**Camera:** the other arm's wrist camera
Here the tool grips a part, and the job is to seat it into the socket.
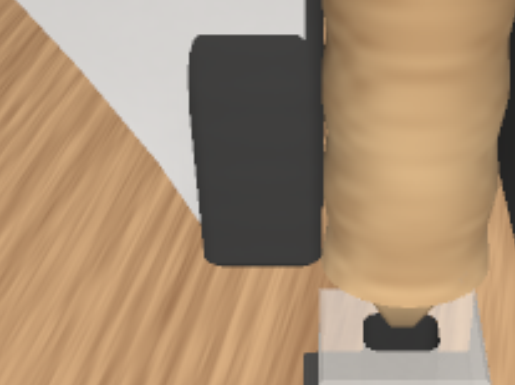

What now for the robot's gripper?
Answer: It's lined up and straight, so guide it straight in.
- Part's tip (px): [401, 320]
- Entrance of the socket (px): [401, 331]
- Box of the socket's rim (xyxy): [362, 313, 441, 351]
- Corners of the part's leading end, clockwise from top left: [387, 314], [414, 314], [415, 326], [388, 326]
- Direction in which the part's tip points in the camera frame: [0.00, 0.79, 0.62]
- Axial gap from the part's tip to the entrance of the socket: 1 mm
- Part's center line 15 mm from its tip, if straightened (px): [410, 154]
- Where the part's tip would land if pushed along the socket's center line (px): [401, 331]
